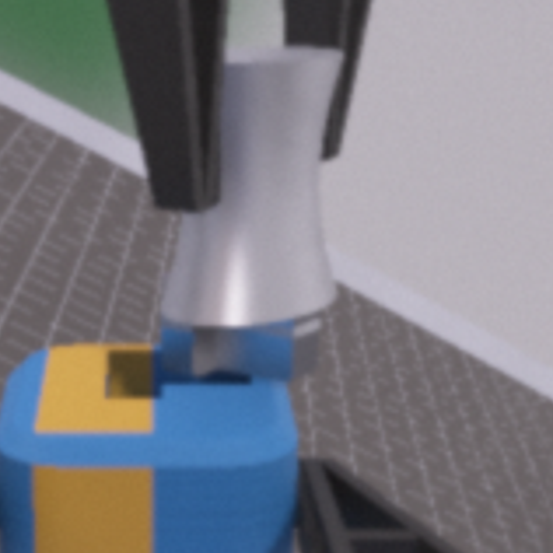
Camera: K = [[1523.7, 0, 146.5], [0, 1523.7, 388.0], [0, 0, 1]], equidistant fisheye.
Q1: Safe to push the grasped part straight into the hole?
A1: Not yet. Swing the grasped part's back end 4 degrees toward the camera, pivoting on its tip. Twist it 36 degrees counterclockwise, as seen from its back end. Move the grasped part 7.6 mm left. Then guide it straight in.
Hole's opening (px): [178, 373]
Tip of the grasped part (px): [249, 367]
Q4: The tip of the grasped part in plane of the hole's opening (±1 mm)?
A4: Yes
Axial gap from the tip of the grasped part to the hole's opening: 0.7 mm
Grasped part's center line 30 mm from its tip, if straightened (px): [255, 87]
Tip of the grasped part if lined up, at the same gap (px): [178, 367]
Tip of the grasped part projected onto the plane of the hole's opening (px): [249, 373]
